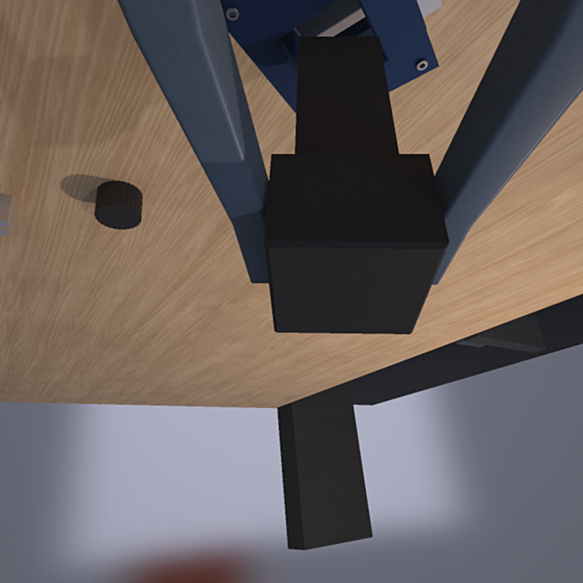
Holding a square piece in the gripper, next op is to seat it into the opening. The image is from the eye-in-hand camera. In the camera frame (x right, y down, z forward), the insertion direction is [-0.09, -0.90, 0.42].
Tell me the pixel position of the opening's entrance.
(332, 51)
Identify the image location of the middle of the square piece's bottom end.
(336, 75)
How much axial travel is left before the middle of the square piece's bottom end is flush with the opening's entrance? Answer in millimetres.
12.4 mm
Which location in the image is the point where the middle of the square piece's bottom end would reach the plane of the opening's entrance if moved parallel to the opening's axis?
(332, 51)
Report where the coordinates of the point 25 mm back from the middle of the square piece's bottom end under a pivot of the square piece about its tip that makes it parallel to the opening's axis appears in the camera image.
(346, 127)
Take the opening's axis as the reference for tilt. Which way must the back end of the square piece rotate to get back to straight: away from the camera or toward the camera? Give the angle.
Away from the camera, 11.3°
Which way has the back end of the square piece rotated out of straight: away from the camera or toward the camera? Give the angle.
Toward the camera, 11.3°
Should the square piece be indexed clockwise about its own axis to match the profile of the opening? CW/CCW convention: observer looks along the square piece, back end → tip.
no
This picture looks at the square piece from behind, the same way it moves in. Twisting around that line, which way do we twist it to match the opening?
Counterclockwise.
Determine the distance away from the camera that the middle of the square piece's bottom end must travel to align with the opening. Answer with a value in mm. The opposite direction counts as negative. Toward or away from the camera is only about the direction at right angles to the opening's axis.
-0.1
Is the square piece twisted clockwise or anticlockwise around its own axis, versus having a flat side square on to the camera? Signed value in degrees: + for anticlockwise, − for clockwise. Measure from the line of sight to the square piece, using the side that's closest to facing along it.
-6.5
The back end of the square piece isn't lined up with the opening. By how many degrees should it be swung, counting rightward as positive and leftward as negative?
+4.1°
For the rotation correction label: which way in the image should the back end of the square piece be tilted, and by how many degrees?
Right, 4.1°
